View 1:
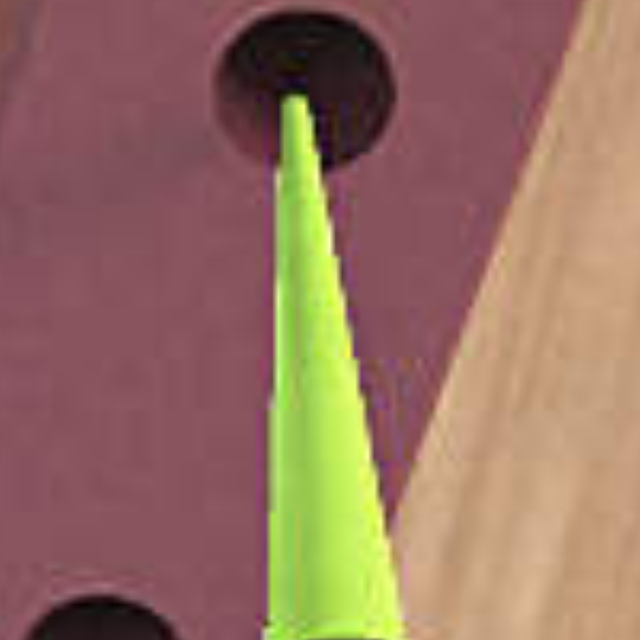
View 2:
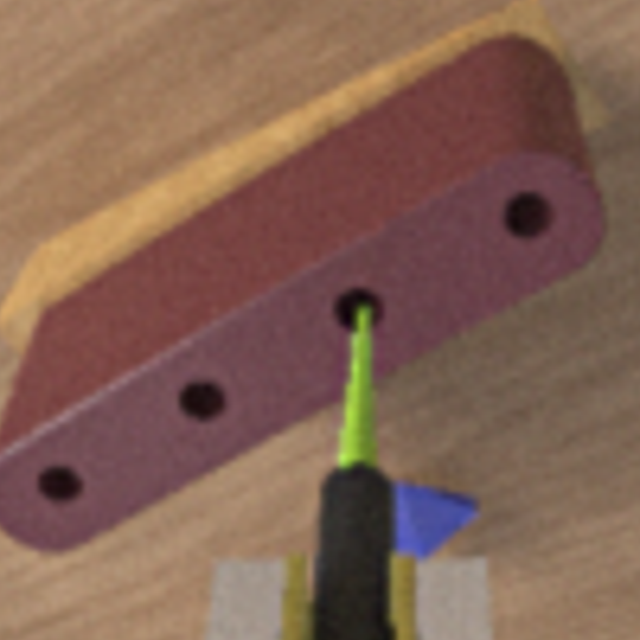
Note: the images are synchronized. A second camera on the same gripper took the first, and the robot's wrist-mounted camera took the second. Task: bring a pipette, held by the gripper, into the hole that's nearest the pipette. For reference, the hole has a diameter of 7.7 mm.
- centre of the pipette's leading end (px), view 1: (294, 108)
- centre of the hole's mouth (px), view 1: (304, 92)
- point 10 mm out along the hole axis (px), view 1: (305, 194)
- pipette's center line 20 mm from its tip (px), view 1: (311, 335)
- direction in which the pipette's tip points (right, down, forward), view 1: [-0.03, -0.46, 0.89]
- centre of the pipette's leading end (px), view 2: (364, 309)
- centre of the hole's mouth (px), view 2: (359, 310)
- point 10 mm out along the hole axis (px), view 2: (358, 343)
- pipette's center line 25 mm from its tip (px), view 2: (361, 392)
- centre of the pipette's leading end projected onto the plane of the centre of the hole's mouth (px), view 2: (364, 308)
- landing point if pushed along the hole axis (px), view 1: (294, 107)
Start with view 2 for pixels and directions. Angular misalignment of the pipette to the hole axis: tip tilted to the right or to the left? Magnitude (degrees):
0 deg
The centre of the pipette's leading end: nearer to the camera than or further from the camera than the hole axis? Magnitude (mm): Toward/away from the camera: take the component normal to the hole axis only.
0.3 mm nearer
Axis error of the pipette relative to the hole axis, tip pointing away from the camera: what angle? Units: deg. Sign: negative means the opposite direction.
+2
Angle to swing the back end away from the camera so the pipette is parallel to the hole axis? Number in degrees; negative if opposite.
+2
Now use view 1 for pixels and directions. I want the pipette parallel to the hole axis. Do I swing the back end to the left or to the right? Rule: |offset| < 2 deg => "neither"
neither
